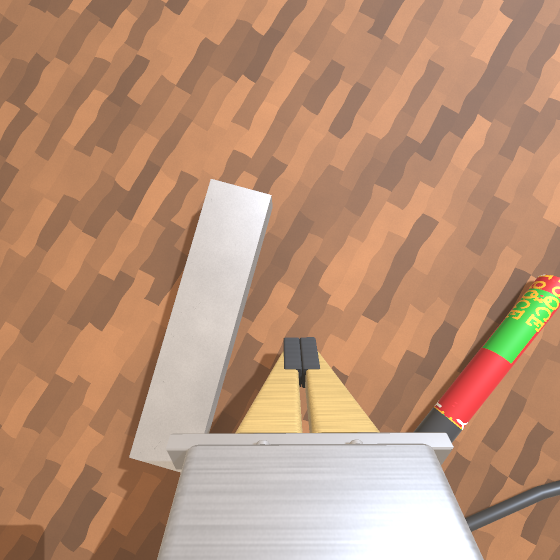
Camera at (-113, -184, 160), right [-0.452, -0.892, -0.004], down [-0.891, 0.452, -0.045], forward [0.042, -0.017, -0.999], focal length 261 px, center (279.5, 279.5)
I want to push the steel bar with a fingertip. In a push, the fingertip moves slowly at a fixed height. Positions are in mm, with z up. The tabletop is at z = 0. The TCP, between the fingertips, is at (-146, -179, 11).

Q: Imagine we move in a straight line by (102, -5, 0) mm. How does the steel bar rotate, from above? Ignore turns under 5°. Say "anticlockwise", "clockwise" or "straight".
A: anticlockwise
